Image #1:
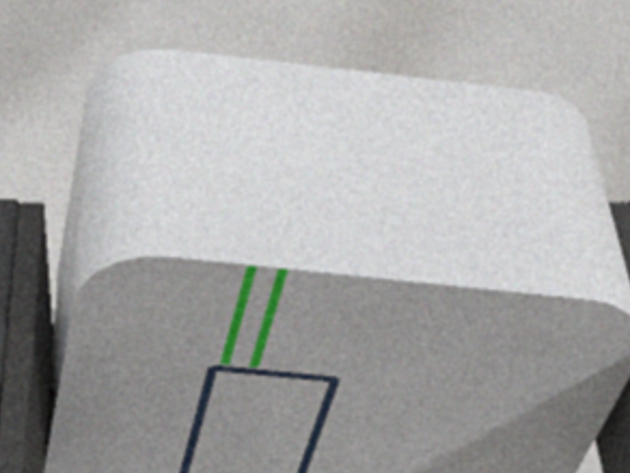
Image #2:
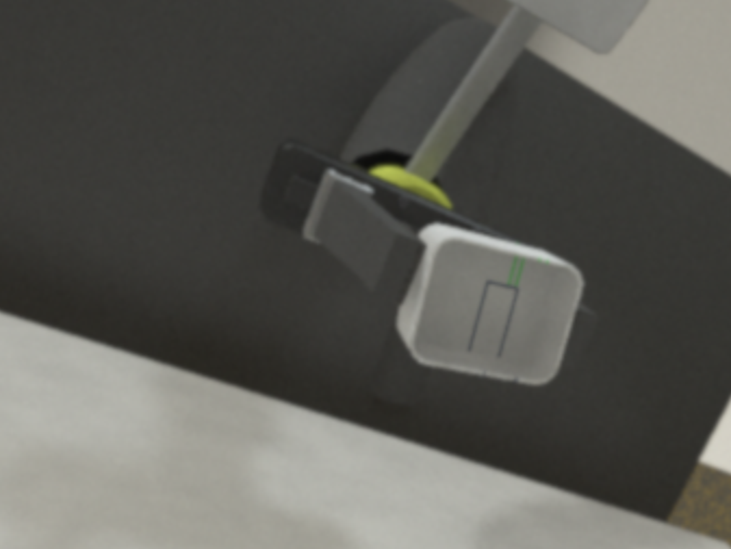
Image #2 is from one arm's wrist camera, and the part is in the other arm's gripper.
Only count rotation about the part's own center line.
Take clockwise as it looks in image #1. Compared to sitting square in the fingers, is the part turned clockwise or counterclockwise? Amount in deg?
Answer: Clockwise, 8.7°
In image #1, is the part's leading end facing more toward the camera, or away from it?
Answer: Away
